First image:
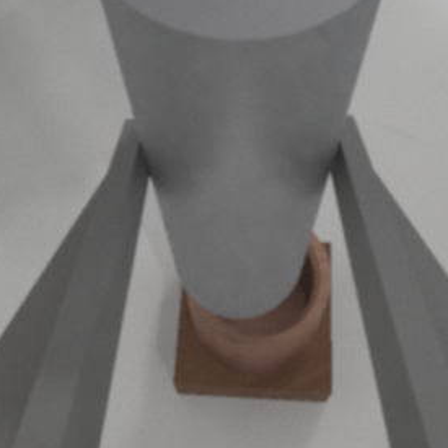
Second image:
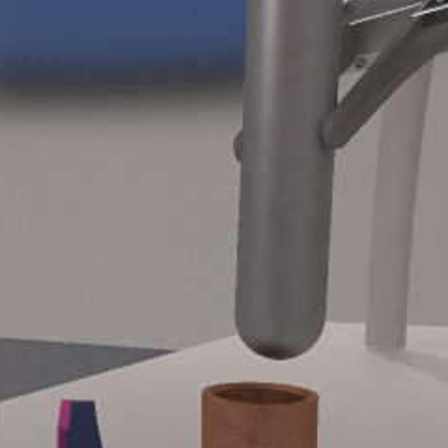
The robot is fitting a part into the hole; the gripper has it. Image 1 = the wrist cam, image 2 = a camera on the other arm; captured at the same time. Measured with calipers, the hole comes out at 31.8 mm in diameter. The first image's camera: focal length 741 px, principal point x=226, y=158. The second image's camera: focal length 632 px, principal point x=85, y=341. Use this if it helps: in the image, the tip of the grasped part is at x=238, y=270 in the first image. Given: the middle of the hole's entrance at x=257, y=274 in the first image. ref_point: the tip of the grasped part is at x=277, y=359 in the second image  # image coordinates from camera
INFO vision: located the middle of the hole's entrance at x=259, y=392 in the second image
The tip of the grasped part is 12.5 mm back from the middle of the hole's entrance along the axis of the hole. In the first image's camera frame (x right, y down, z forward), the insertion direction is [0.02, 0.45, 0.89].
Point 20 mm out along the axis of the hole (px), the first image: x=259, y=249
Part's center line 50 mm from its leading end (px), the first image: x=239, y=203
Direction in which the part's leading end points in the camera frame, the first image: [0.01, 0.40, 0.91]
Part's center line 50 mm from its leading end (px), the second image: x=284, y=216
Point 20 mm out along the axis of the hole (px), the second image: x=260, y=337
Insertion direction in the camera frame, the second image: [0.01, 0.99, 0.13]
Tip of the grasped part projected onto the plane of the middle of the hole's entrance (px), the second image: x=276, y=393
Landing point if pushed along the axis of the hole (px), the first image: x=238, y=284
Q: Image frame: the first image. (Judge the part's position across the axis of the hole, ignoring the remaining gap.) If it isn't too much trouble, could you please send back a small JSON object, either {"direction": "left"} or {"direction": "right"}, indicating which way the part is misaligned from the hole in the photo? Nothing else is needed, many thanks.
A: {"direction": "left"}
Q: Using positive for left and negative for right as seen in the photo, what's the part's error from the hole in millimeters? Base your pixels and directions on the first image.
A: +5.1 mm
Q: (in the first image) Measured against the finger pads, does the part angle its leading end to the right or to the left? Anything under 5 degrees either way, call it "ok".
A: ok
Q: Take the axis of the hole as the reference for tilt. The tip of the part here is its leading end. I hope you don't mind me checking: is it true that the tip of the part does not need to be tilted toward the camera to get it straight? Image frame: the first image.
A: No
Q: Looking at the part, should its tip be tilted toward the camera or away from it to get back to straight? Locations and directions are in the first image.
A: toward
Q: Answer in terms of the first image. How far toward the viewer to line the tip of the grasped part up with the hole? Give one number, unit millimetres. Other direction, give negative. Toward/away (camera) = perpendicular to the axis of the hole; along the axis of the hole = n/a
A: -3.2
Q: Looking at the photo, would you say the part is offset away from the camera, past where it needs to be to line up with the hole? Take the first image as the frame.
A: No
